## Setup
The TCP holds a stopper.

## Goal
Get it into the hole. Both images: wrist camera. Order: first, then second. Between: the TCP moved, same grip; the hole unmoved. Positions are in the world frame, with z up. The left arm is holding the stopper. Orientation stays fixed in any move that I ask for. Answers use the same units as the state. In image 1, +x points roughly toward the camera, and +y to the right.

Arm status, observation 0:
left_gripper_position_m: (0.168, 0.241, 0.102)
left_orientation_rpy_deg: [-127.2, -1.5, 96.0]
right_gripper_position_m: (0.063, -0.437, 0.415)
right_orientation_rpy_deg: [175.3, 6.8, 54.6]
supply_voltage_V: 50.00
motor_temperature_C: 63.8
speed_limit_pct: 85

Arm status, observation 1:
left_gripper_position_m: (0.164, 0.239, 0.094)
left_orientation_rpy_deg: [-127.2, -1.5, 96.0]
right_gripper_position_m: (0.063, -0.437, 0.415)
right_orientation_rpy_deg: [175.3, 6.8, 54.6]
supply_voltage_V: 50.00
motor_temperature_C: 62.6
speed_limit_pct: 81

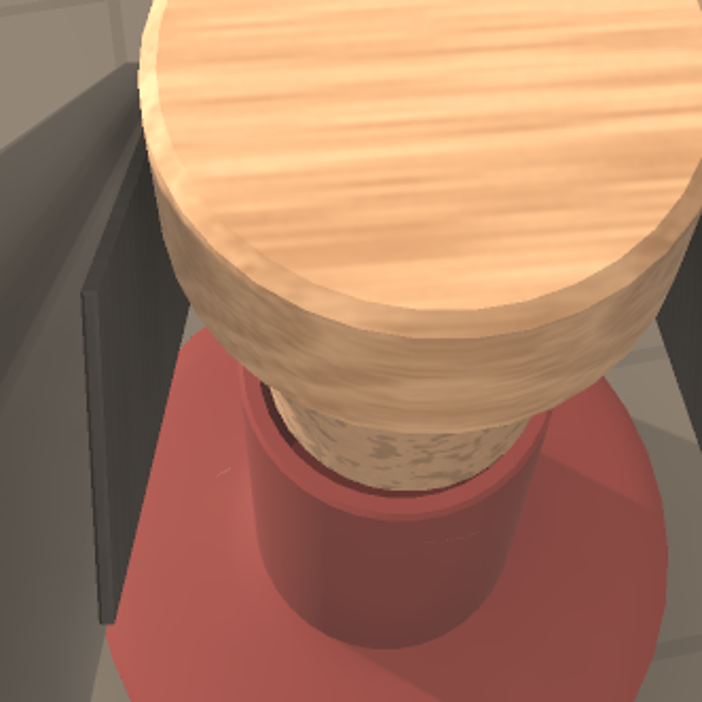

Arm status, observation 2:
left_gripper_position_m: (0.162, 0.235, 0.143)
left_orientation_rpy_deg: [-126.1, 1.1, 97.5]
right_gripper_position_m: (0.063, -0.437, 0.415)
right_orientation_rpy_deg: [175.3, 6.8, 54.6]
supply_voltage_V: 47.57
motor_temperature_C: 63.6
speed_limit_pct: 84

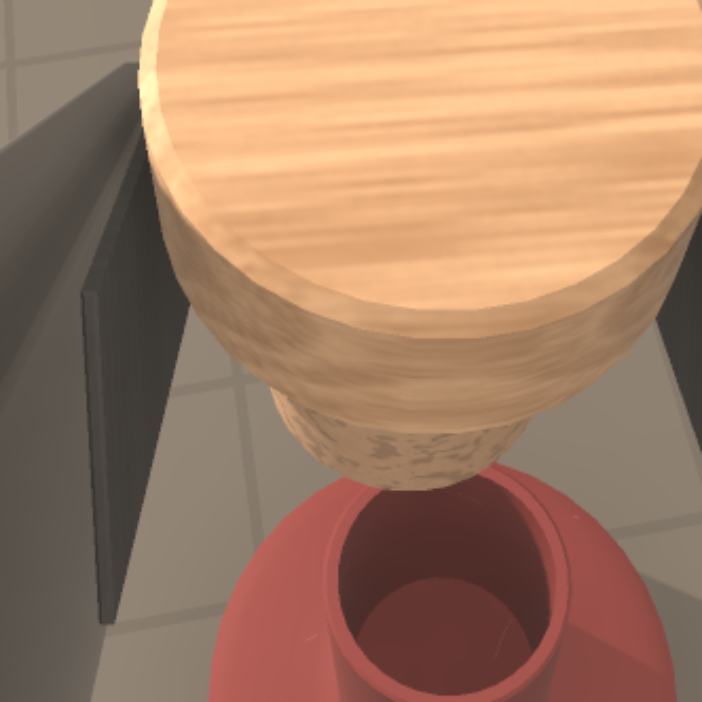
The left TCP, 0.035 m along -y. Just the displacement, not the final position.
(0.000, -0.035, 0.000)
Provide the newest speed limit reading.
84%
